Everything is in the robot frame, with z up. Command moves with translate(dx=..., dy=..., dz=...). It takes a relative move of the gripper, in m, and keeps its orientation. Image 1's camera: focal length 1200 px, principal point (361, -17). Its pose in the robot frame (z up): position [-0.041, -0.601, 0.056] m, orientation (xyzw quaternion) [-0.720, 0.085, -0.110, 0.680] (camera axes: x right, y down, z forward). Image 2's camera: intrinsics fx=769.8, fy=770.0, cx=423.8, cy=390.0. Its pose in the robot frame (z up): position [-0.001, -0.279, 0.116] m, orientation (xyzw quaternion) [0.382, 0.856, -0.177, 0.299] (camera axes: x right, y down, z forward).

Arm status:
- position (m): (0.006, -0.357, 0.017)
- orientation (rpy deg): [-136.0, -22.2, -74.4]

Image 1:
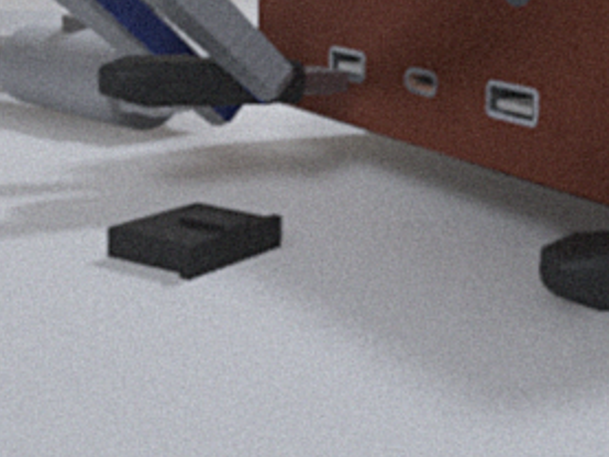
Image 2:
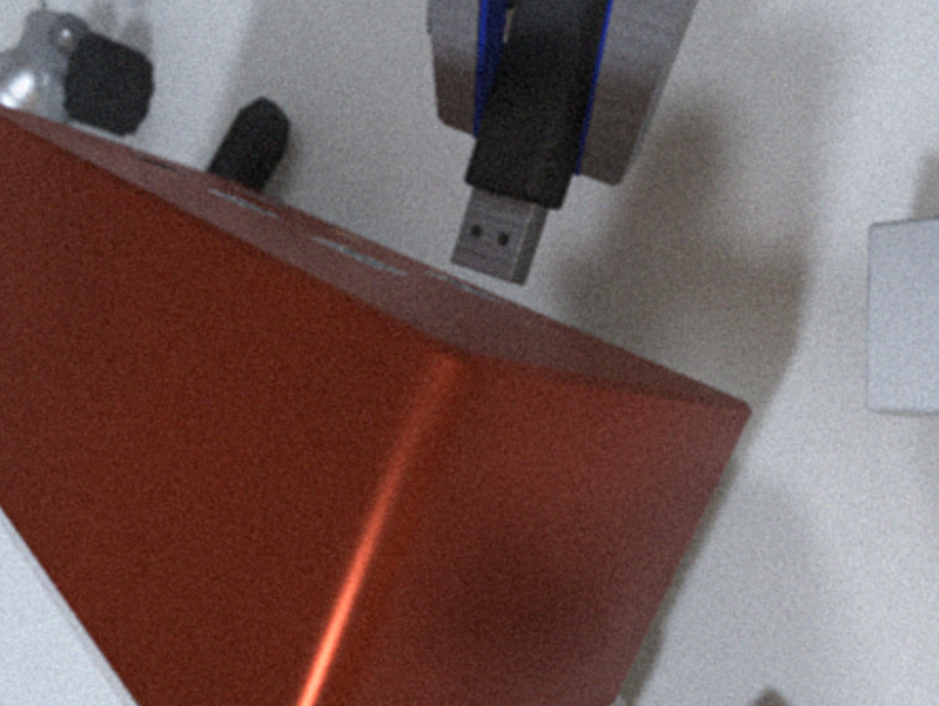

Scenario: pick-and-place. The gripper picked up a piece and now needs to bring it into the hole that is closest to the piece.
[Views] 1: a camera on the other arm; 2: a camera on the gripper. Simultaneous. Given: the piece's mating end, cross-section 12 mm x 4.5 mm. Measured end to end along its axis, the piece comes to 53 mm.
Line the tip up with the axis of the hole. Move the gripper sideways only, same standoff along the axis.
translate(dx=0.000, dy=-0.001, dz=0.003)
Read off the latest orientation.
[-136.0, -22.2, -74.4]
